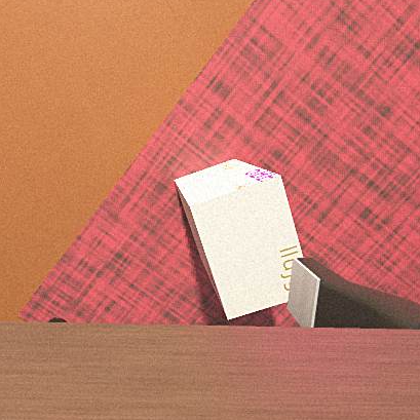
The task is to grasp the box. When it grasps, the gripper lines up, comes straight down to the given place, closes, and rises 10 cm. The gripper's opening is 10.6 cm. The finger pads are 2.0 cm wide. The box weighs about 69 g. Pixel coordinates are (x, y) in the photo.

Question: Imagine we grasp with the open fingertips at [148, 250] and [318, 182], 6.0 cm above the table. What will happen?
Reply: It's held firmly, and lifts cleanly.
